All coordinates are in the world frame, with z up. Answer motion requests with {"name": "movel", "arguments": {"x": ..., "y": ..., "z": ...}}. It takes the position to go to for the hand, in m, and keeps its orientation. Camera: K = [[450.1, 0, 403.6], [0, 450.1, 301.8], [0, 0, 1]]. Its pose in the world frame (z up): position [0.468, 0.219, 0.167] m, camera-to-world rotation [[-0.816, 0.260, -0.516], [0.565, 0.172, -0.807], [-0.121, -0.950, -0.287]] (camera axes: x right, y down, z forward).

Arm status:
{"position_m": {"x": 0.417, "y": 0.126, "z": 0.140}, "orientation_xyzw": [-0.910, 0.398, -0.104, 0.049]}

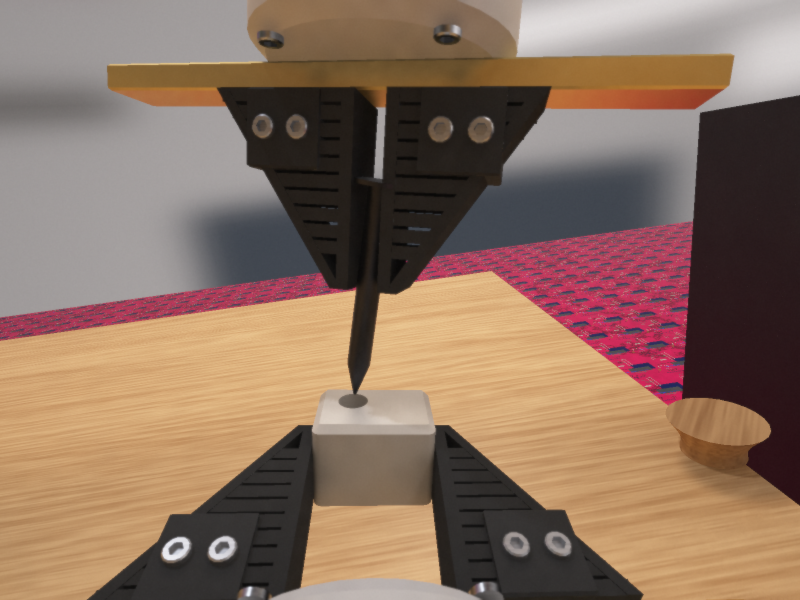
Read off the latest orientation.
[-0.910, 0.398, -0.104, 0.049]
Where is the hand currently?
{"x": 0.417, "y": 0.126, "z": 0.140}
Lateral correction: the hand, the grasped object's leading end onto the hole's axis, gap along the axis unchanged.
{"name": "movel", "arguments": {"x": 0.418, "y": 0.127, "z": 0.140}}
